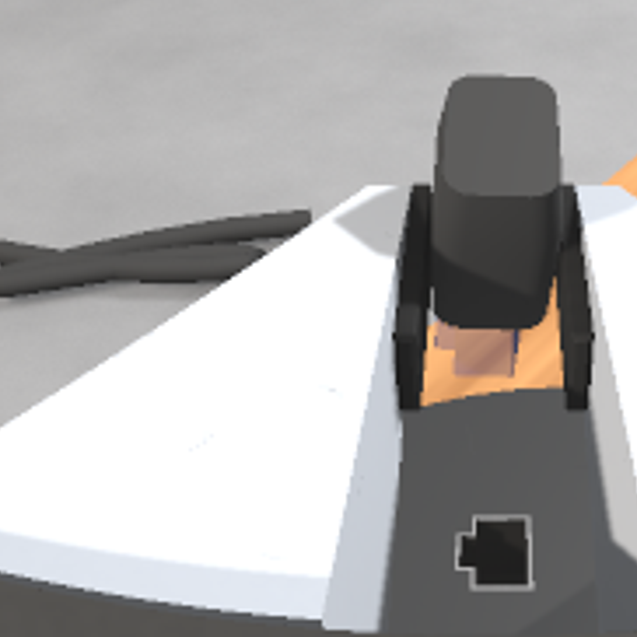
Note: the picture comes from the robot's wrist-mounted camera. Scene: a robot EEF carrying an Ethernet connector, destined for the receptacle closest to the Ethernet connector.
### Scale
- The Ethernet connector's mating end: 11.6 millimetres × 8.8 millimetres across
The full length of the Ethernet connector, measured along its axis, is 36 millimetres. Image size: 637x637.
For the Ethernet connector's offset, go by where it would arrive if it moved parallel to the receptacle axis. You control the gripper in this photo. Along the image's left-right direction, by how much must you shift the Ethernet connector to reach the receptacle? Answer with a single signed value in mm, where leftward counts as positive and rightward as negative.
-2.2 mm
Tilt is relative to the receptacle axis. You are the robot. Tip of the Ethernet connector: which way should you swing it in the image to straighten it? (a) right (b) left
a
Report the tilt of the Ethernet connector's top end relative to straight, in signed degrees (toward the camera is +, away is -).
+20°
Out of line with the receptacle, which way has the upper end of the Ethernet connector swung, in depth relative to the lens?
Toward the lens
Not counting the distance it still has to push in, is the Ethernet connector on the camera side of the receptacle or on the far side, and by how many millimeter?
On the far side, 1.0 mm.
